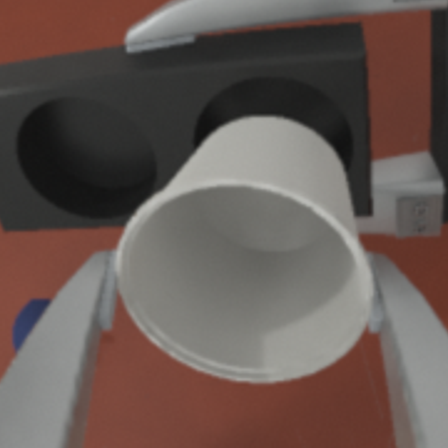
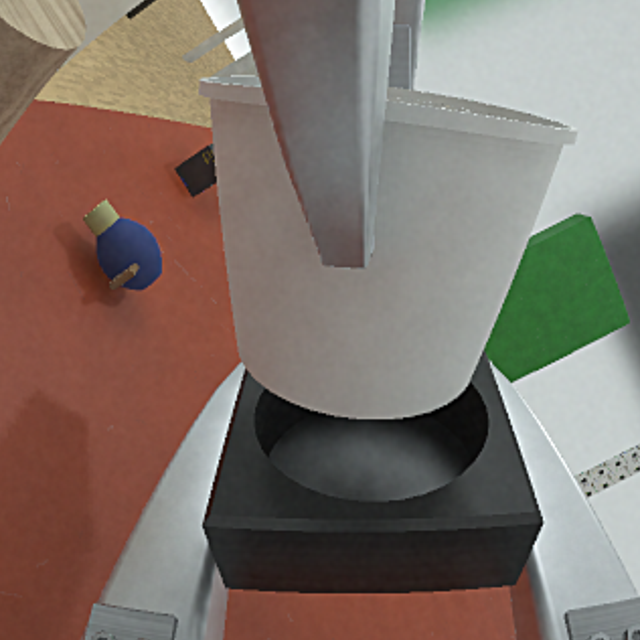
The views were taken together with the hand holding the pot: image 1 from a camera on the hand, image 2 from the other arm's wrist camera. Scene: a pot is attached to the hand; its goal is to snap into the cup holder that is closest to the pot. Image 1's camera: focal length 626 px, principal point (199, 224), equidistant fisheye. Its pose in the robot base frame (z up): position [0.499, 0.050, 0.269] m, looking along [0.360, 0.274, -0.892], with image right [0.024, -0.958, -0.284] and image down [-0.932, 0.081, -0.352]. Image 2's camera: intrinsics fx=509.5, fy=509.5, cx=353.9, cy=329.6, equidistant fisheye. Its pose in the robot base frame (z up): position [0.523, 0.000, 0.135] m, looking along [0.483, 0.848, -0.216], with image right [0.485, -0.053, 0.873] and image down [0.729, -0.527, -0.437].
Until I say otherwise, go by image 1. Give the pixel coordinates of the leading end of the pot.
(268, 188)

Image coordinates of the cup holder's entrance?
(272, 148)

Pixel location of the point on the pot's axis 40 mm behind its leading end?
(244, 279)

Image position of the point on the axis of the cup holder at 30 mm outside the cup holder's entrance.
(265, 213)

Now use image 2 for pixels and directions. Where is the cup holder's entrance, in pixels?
(371, 409)

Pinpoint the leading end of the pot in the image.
(356, 343)

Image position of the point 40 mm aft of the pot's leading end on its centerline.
(386, 121)

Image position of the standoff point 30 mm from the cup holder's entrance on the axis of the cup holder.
(375, 273)

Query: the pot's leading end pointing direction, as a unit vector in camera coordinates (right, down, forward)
[-0.11, 0.87, 0.49]

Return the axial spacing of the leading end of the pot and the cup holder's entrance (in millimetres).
15.4 mm

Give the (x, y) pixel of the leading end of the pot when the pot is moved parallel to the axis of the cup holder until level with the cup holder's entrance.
(356, 407)

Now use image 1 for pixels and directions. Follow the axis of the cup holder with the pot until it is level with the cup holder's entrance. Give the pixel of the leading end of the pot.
(271, 157)

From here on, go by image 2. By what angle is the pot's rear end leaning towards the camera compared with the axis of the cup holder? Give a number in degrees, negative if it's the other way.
-3

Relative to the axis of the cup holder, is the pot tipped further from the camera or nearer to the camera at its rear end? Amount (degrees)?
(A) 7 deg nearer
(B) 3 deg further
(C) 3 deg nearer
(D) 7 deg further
B

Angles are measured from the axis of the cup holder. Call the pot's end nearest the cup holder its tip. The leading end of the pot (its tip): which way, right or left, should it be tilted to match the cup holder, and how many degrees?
Right, 6°

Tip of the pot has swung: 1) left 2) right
1
